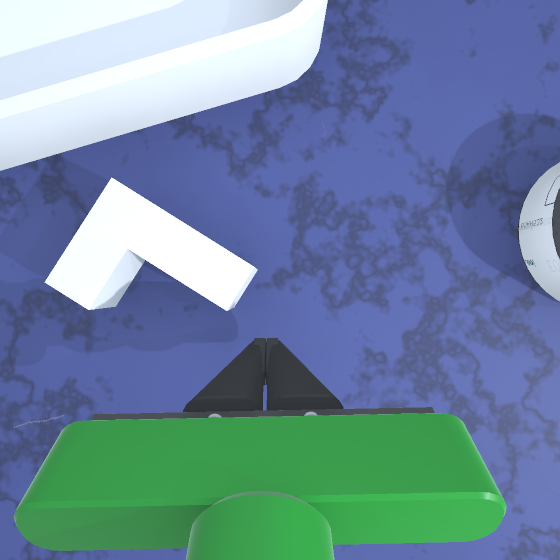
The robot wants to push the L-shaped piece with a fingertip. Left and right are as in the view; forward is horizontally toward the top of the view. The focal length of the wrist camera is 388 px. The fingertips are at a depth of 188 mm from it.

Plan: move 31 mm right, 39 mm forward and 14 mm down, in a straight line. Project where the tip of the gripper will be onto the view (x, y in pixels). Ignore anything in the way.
[326, 265]

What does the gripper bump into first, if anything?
Nothing
